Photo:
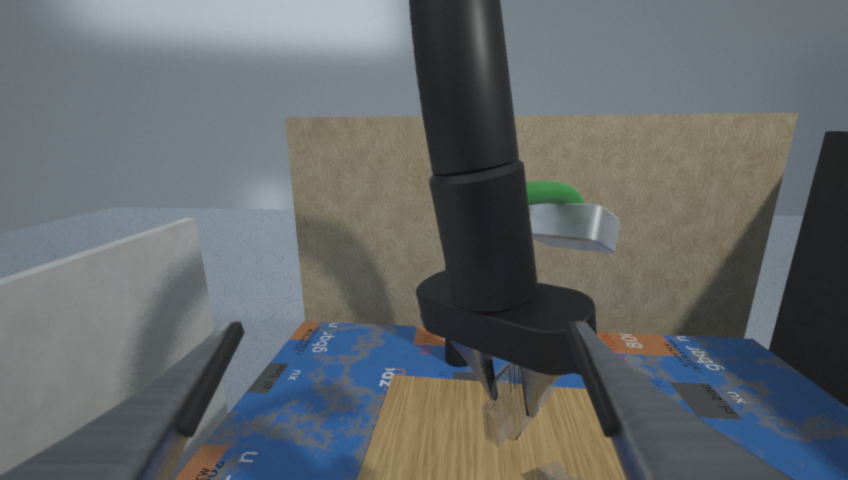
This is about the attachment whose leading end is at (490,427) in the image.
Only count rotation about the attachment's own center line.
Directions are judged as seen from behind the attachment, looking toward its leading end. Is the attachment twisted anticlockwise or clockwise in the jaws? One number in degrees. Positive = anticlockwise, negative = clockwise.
5

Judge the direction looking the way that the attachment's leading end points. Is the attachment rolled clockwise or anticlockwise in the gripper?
anticlockwise
